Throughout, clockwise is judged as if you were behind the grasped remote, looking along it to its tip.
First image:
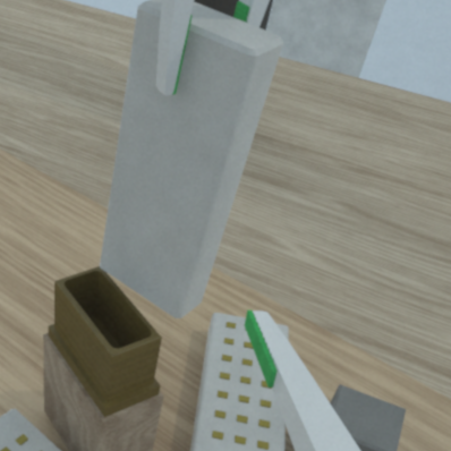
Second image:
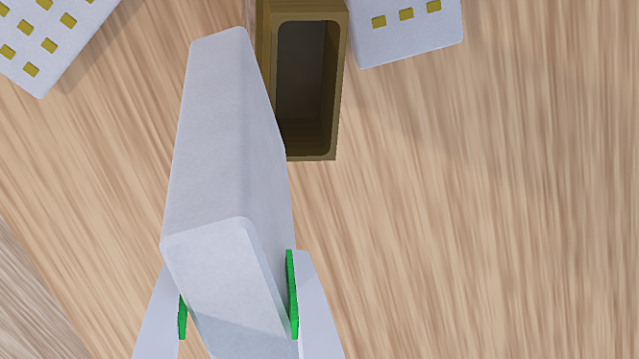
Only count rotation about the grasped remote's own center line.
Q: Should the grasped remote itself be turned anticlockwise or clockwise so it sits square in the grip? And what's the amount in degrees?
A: 18.3° clockwise
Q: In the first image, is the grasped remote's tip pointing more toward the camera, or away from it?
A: away
